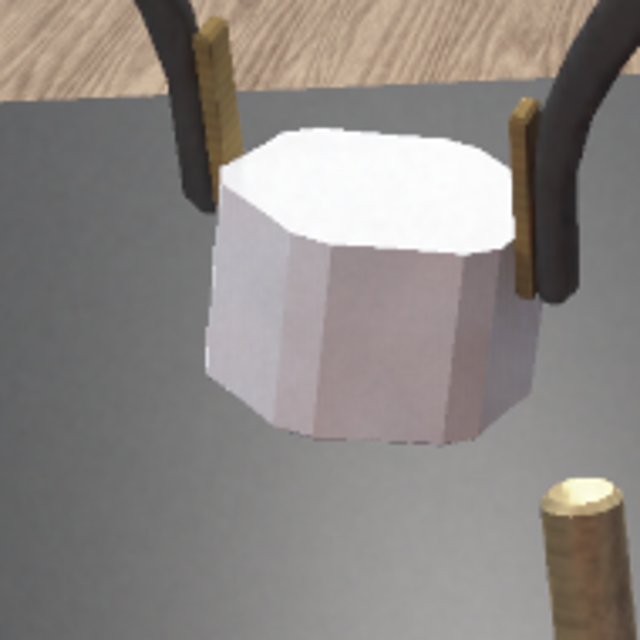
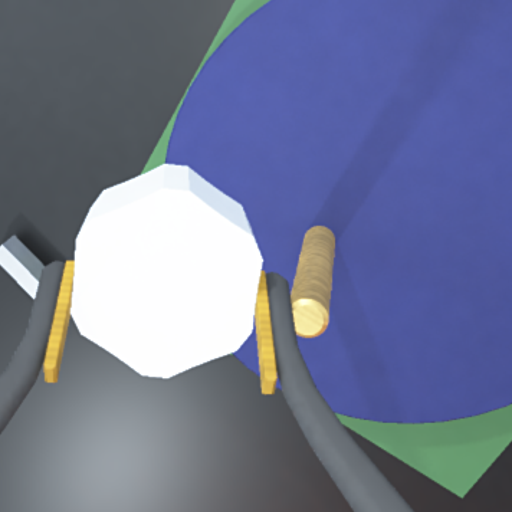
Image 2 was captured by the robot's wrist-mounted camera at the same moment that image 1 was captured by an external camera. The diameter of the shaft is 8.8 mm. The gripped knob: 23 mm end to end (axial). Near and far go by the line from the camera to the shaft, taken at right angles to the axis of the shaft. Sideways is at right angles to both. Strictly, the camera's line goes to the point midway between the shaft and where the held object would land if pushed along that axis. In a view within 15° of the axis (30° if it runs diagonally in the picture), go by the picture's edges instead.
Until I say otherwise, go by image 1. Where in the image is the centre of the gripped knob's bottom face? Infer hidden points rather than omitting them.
(369, 377)

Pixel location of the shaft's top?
(580, 490)

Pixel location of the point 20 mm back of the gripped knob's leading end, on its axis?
(387, 213)

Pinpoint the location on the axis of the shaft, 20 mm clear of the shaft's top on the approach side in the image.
(562, 316)

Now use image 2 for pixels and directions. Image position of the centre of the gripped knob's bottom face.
(166, 247)

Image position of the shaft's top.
(306, 320)

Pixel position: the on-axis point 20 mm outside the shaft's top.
(300, 361)

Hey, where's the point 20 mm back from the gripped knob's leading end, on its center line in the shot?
(165, 280)

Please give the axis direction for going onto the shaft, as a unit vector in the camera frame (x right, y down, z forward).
[0.25, -0.24, 0.94]

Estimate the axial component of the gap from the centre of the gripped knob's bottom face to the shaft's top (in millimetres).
6 mm

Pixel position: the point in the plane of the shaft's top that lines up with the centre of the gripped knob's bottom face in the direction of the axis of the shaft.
(173, 239)

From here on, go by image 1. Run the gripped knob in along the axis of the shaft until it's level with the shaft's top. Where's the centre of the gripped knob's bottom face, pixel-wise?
(376, 427)

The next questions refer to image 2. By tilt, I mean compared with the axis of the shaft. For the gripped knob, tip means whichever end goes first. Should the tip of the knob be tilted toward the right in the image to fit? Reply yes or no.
yes

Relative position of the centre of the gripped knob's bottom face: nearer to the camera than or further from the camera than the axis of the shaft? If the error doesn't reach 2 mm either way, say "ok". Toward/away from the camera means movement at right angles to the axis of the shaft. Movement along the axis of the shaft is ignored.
nearer
